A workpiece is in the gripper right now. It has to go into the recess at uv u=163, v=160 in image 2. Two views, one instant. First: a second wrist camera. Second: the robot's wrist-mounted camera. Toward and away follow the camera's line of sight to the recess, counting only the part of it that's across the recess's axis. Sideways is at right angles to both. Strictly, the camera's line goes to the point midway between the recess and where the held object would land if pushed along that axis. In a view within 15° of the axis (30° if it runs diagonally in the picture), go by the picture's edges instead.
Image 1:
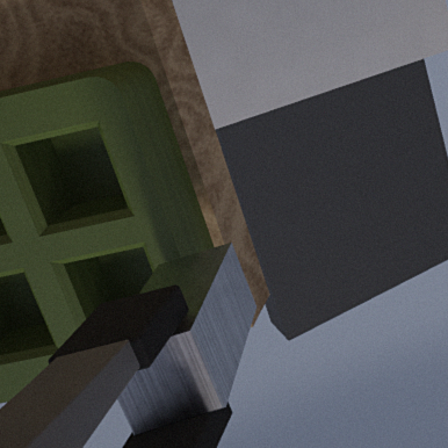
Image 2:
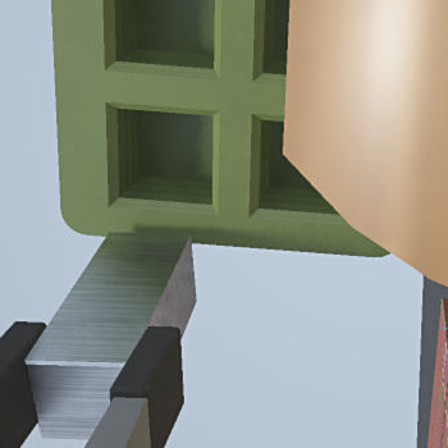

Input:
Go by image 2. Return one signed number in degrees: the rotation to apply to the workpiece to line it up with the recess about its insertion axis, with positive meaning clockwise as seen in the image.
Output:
3
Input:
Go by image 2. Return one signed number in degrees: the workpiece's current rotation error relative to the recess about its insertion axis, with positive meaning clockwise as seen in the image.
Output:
-3
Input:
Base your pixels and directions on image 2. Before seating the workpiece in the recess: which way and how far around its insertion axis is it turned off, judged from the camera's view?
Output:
counterclockwise 3°
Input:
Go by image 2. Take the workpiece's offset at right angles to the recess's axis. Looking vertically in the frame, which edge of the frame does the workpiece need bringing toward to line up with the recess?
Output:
The top edge
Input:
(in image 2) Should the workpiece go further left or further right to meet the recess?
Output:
right
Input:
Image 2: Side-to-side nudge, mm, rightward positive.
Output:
3.0 mm
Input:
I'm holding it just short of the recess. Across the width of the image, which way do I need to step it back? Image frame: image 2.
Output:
To the right.
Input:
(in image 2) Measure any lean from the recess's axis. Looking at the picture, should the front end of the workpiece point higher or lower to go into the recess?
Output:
lower
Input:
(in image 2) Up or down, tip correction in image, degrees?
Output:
Down 8°
